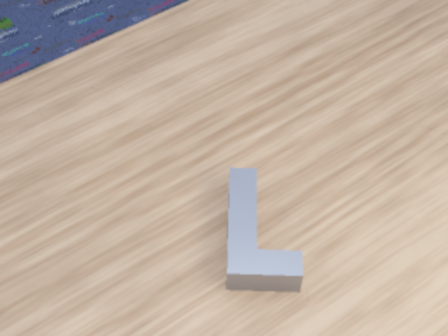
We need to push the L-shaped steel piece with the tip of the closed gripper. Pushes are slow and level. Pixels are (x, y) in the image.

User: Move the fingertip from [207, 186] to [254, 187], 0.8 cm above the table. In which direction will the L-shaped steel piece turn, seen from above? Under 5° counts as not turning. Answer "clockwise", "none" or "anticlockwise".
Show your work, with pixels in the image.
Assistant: In the image, it goes mostly right.
The center of mass is at [250, 237].
The push's line passes above the center of mass.
Pushing right, above the center of mass, turns it clockwise.
Answer: clockwise
